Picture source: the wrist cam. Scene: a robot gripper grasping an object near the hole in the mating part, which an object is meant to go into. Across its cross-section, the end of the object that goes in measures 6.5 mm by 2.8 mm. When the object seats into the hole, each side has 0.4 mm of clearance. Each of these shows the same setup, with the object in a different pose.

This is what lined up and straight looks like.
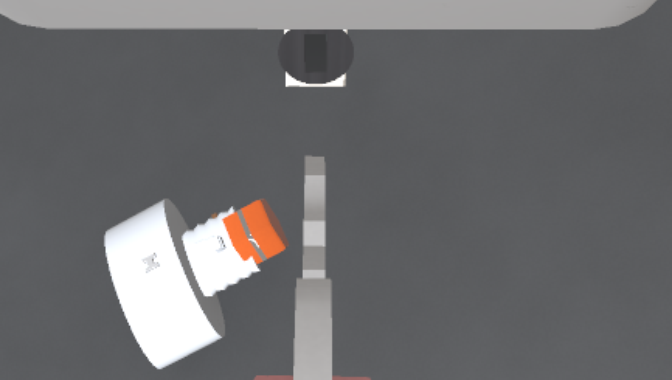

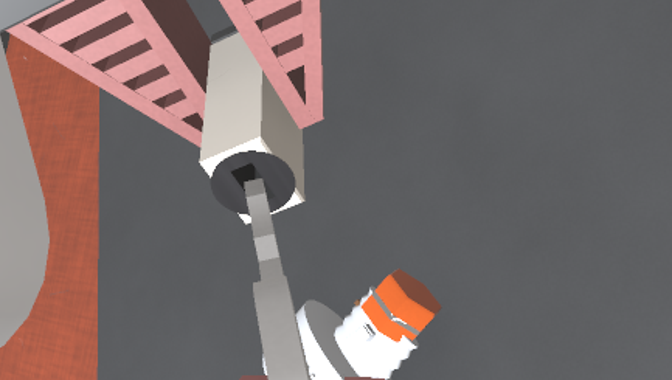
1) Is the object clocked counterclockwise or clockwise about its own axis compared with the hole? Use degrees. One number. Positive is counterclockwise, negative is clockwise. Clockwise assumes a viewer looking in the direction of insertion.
-18
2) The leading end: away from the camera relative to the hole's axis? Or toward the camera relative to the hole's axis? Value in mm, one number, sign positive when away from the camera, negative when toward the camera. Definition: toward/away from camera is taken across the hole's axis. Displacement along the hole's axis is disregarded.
-0.1
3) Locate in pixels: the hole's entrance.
x=253, y=183
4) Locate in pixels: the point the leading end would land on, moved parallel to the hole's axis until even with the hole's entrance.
x=254, y=183

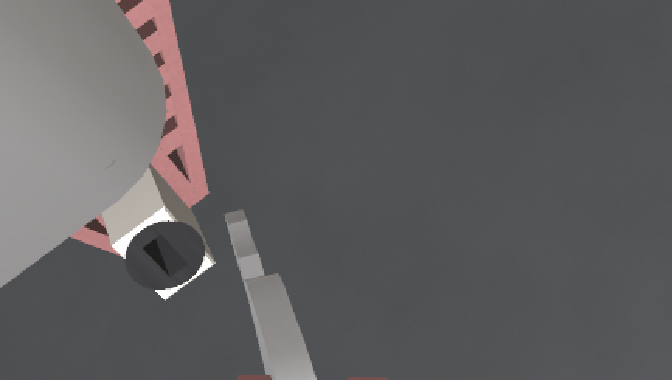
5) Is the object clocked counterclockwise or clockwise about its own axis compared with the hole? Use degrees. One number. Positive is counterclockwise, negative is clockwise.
-23
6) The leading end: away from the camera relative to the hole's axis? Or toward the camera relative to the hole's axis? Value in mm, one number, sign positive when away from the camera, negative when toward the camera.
-3.6
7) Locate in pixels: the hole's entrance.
x=165, y=255
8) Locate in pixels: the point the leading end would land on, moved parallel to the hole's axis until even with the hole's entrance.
x=229, y=206

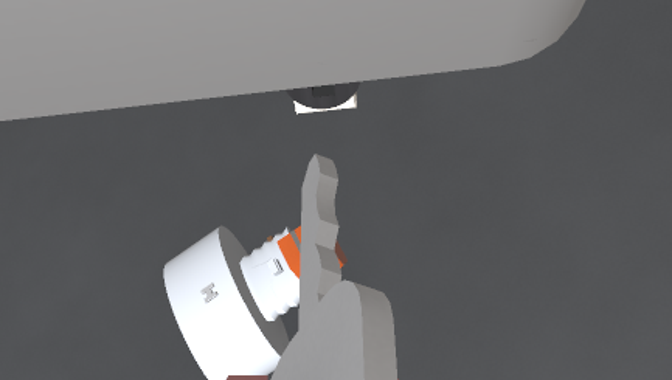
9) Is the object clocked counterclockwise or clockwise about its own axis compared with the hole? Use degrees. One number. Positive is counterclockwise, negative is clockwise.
-33
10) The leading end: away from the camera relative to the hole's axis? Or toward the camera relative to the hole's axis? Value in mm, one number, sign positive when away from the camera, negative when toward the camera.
0.0
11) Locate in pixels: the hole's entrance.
x=321, y=77
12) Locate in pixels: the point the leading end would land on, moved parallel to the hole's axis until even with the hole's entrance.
x=320, y=77

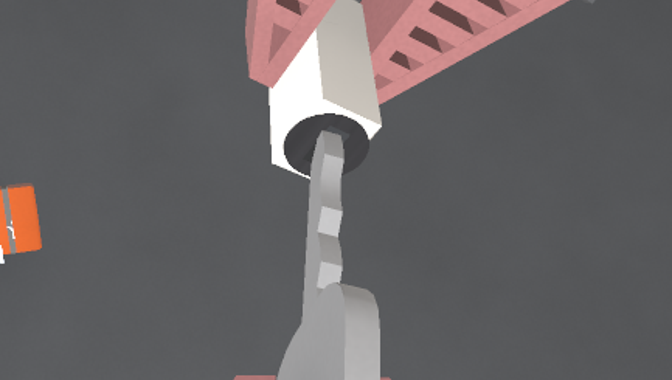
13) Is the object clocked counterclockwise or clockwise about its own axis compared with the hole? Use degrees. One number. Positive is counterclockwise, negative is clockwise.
13
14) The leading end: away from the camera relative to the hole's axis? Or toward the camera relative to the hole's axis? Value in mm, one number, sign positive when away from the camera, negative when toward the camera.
-4.1
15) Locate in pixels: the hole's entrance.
x=326, y=146
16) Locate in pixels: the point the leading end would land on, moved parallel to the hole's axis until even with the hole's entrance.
x=327, y=124

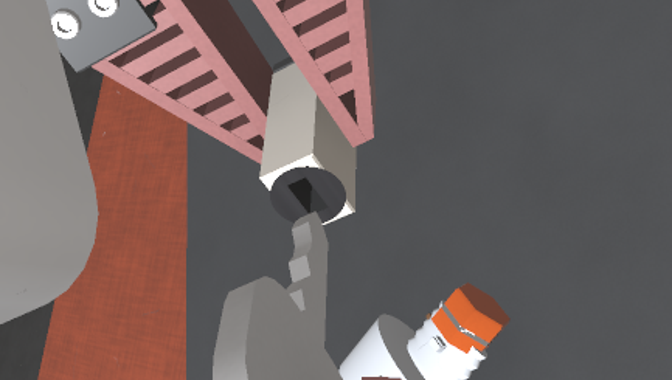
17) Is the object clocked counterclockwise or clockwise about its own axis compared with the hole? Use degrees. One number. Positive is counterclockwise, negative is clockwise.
-3
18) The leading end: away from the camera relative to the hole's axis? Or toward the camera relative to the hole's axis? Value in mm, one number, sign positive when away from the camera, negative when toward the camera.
-5.2
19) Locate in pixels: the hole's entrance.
x=307, y=196
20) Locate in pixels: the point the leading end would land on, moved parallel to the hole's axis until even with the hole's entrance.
x=313, y=171

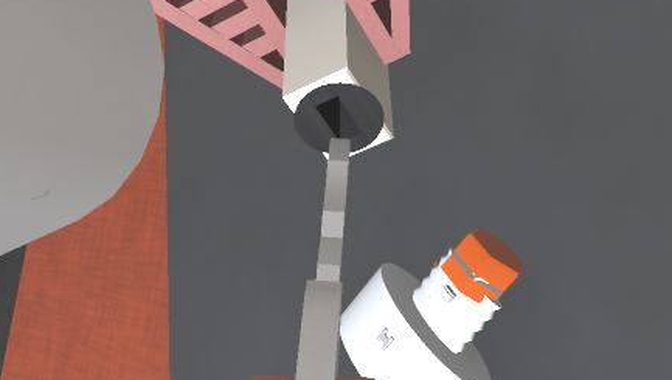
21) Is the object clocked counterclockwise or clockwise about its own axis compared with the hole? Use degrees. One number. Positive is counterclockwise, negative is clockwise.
-30
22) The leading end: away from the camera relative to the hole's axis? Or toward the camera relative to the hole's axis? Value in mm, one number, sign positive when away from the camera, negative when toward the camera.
3.6
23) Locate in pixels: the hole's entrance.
x=338, y=119
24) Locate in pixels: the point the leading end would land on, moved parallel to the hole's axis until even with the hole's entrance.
x=340, y=139

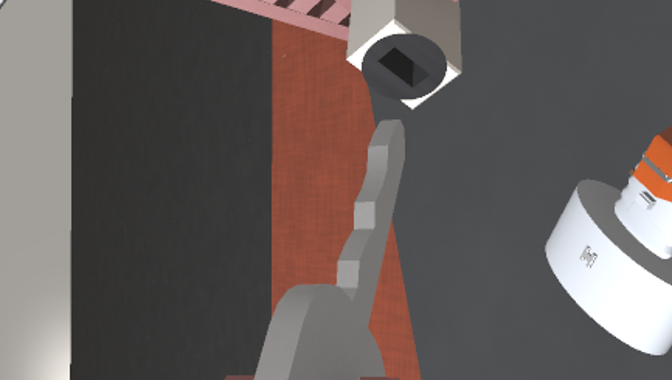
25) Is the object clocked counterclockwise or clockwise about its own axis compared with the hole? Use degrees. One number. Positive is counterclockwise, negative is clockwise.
-29
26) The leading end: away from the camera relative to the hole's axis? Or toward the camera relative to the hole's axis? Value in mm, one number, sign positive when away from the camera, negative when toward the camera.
-2.1
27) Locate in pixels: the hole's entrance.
x=403, y=67
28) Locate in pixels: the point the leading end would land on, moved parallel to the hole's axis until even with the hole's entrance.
x=395, y=56
